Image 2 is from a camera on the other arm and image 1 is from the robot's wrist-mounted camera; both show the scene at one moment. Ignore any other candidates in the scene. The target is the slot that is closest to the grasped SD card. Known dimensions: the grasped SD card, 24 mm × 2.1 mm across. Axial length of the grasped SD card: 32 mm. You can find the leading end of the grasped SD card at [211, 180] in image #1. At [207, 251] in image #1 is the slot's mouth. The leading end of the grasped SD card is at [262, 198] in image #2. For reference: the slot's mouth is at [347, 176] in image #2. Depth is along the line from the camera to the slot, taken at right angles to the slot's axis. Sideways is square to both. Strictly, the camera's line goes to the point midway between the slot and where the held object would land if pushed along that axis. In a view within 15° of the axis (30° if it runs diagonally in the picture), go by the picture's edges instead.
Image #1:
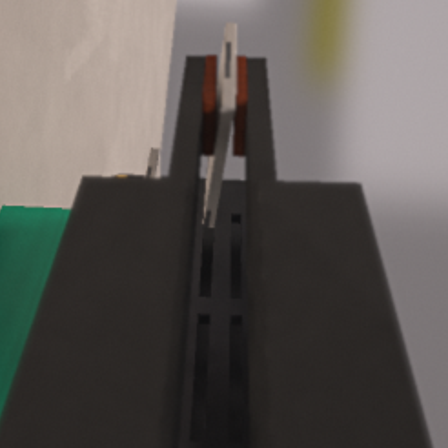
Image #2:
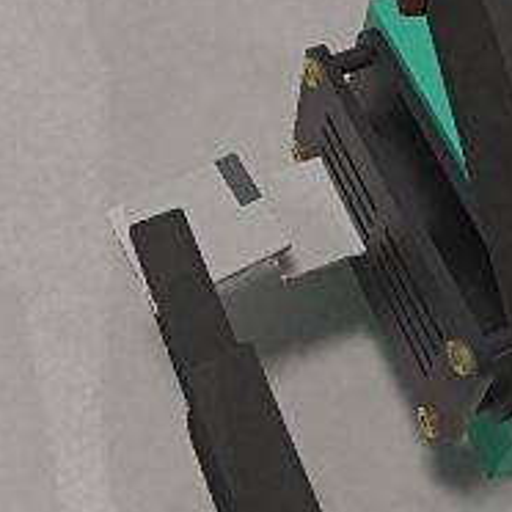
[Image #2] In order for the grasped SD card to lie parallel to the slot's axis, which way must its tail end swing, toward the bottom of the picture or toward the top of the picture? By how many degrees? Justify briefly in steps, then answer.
Leading end at [262, 198]
30 mm back along its center line: [138, 257]
If it were straight, that would be at [131, 245]
The difference has a component of 14.4 px toward the bottom of the picture
At about 5.0 px/mm, that's 14.4 / 5.0 = 2.9 mm
Its tail end leans asin(2.9 / 30) = 6° that way, so its leading end points toward the top of the picture
Answer: up, 6°
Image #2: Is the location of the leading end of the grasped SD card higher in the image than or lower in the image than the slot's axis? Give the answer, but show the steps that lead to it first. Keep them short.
Leading end at [262, 198], slot at [347, 176]
Gap along the axis ≈ 19.4 mm
Pushed straight in, it lands at [343, 169]
Its miss has a component of 7.2 px toward the top of the picture
Scale that way ≈ 4.76 px/mm
Offset = 7.2 / 4.76 = 1.5 mm
Answer: higher
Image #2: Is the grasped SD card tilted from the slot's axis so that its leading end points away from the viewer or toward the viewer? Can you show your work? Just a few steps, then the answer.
If it were straight, the grasped SD card would be seen about 77° from end-on
It's seen about 71° from end-on
Its tail end leans 77 - 71 = 6° toward the viewer, so its leading end points away from the viewer
Answer: away
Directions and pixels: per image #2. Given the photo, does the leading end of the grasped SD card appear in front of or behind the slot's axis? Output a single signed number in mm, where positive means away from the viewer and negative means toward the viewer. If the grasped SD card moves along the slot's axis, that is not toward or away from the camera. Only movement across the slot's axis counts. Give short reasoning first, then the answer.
Image #2: leading end at [262, 198], slot at [347, 176]
Image #1: leading end at [211, 180], slot at [207, 251]
Let g be the gap along the axis, d the offset away from image #2's camera, and s the offset downward in image #2
s ≈ -1.5 mm
In image #2 it looks 18.8 mm out along the axis: 0.96 g + 0.29 d = 18.8
In image #1 it looks -0.1 mm across the axis (right is positive): -0.92 d - 0.39 s = -0.1
Solving: g = 19.4 mm, d = 0.7 mm
Answer: 0.7
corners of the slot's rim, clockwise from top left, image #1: [204, 212], [214, 212], [211, 297], [198, 296]
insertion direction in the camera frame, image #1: [-0.08, 0.85, 0.52]
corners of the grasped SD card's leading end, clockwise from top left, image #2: [235, 151], [292, 243], [291, 248], [234, 156]
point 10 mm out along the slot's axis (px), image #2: [305, 191]
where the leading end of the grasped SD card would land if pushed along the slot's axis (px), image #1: [207, 245]
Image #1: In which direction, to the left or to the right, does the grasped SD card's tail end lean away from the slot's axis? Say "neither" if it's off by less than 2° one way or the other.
right
